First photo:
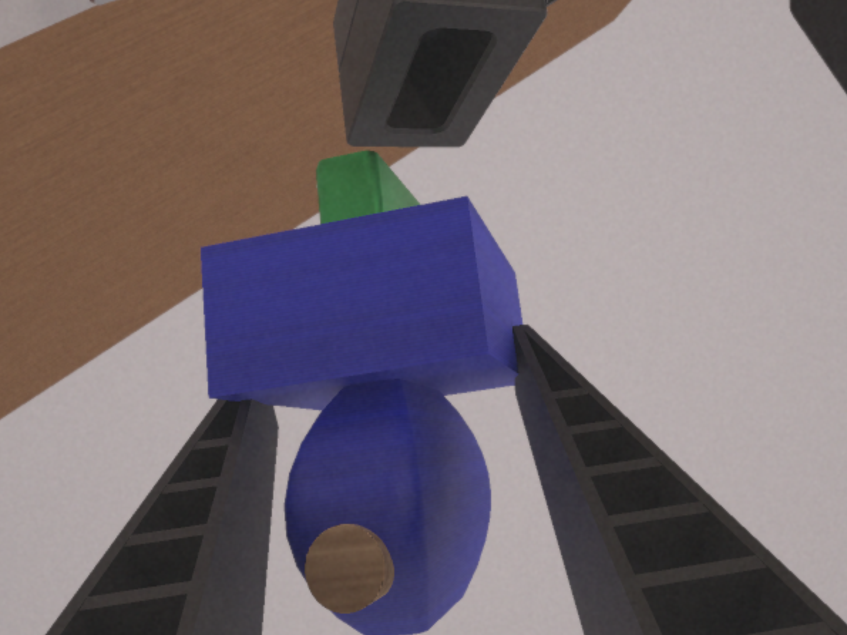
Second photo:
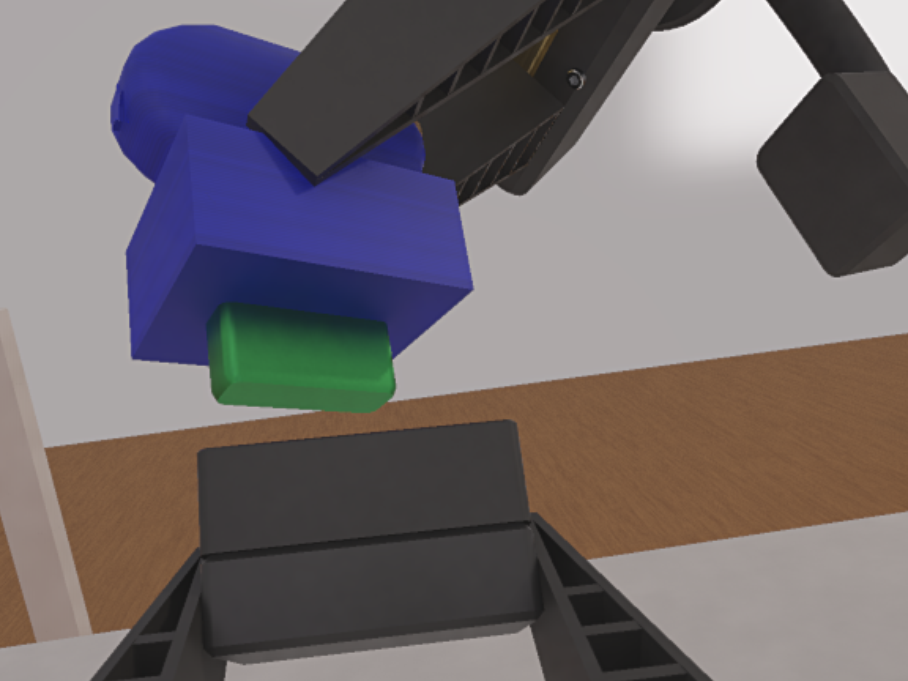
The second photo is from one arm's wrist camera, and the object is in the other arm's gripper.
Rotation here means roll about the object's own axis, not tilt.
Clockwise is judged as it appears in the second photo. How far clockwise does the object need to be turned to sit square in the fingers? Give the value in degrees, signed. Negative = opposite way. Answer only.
-15
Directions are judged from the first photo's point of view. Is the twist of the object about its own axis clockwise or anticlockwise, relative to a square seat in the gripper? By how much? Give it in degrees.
15 degrees anticlockwise
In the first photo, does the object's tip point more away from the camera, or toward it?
away
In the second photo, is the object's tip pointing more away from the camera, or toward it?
toward
